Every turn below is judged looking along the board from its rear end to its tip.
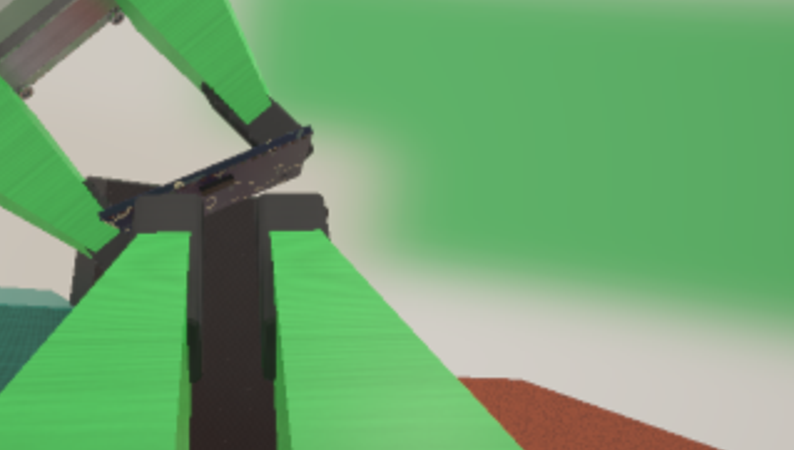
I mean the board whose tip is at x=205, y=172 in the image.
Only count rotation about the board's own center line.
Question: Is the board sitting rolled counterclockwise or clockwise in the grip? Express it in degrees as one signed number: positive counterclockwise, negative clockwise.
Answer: 18
